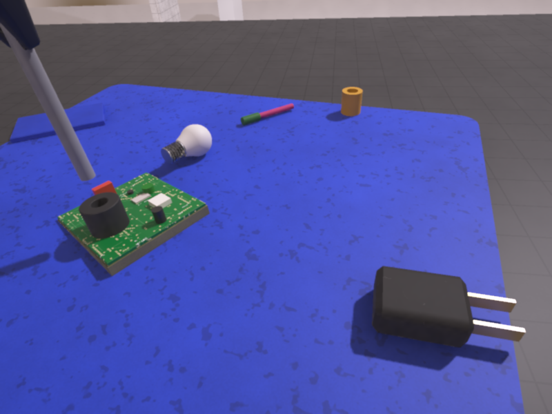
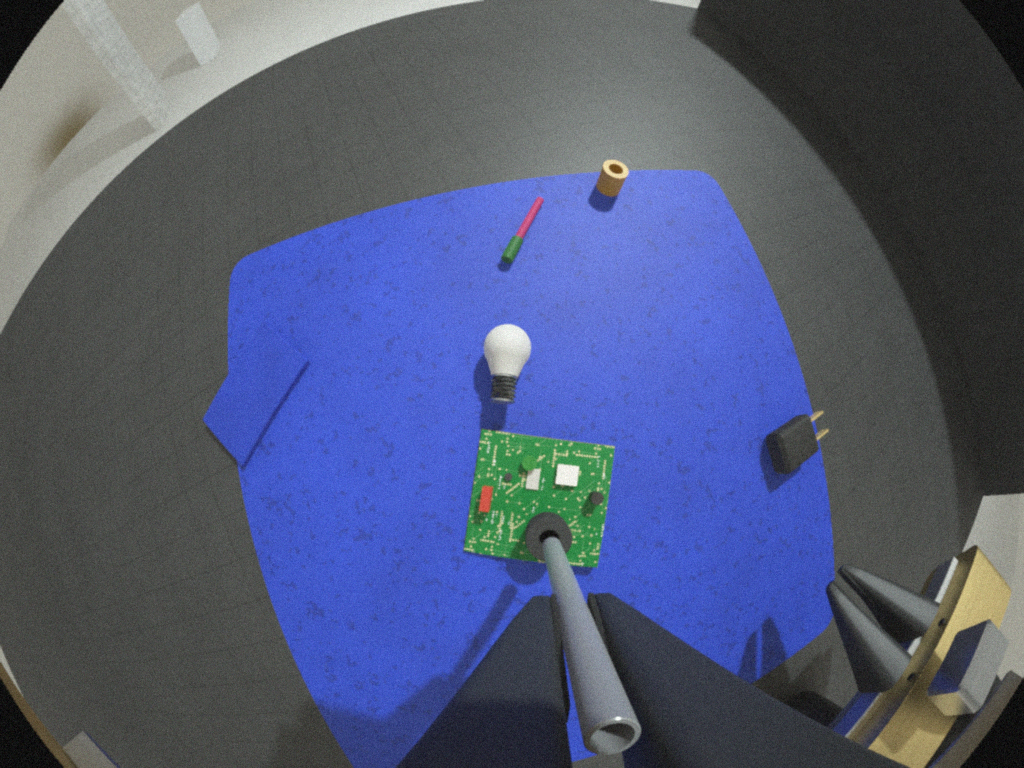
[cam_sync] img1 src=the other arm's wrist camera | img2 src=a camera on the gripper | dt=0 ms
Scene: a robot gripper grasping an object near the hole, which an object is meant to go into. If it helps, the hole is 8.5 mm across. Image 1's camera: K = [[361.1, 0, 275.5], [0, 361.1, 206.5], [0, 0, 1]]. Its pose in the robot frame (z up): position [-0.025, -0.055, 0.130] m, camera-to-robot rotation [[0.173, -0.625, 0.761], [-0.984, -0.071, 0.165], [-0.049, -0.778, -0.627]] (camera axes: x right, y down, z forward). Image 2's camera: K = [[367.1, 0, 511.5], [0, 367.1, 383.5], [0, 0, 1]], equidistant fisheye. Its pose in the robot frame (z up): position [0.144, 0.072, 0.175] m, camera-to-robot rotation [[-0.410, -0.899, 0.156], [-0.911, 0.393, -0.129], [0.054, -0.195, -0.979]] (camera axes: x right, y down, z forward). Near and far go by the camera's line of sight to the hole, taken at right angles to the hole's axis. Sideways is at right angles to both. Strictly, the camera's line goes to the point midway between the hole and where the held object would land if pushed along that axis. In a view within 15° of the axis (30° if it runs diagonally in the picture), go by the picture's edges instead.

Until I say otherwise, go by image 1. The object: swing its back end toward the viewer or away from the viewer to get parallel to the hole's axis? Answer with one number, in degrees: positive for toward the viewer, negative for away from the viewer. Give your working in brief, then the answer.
If it were straight, the object would be seen about 66° from end-on
It's seen about 66° from end-on
Its back end leans 66 - 66 = 0°
So: 0
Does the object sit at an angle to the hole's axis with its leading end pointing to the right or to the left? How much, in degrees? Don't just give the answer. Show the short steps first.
Leading end at (88, 177)
50 mm back along its center line: (35, 72)
If it were straight, that would be at (37, 71)
The difference has a component of 2.3 px to the left
At about 2.76 px/mm, that's 2.3 / 2.76 = 0.8 mm
Its back end leans asin(0.8 / 50) = 1° that way, so its leading end points to the right
So: 1 deg right
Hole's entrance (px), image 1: (99, 202)
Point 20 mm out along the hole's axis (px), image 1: (82, 168)
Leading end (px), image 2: (551, 546)
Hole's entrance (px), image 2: (549, 539)
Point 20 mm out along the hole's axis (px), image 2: (552, 550)
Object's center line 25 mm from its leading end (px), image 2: (557, 564)
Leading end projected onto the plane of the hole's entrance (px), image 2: (549, 538)
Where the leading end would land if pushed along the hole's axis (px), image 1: (100, 201)
